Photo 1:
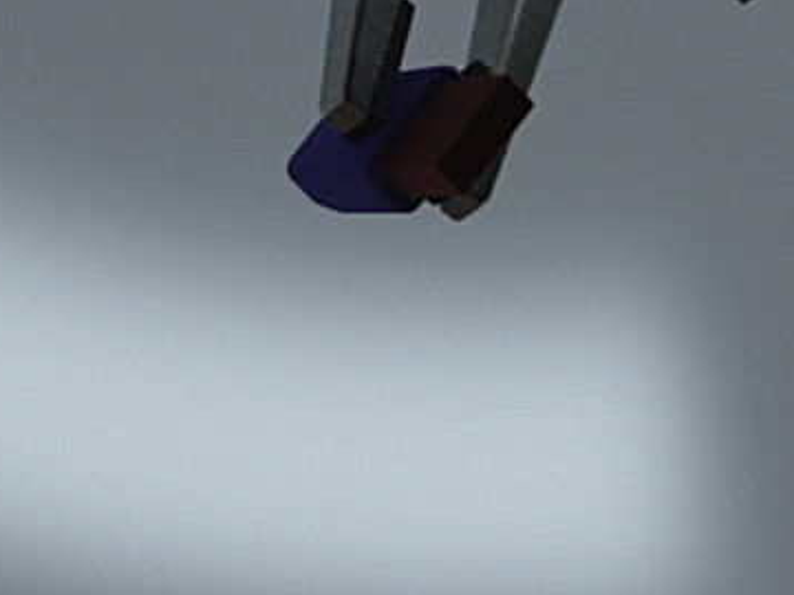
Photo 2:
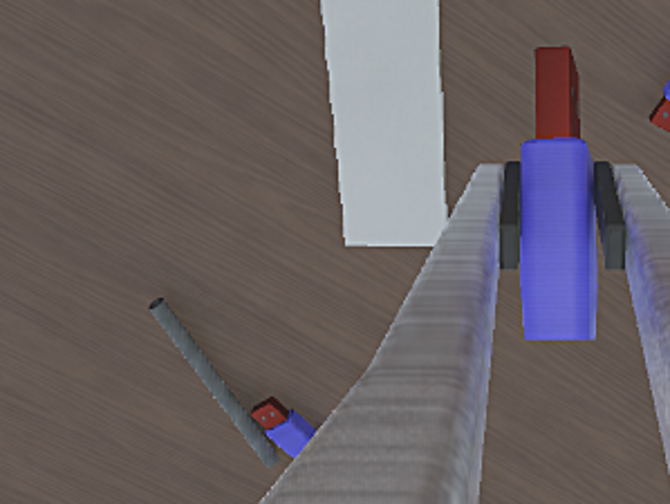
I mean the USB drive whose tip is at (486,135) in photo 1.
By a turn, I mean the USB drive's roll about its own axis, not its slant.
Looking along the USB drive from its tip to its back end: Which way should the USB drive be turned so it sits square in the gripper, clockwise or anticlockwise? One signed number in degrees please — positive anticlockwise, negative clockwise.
8
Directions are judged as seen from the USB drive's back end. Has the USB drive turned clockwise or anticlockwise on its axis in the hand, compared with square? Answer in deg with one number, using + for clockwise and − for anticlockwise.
-8
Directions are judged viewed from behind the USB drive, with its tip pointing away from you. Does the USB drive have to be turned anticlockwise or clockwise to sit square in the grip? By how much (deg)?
clockwise, 8°
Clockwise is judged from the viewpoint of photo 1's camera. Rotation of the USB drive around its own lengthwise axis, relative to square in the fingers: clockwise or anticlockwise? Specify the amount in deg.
clockwise, 8°
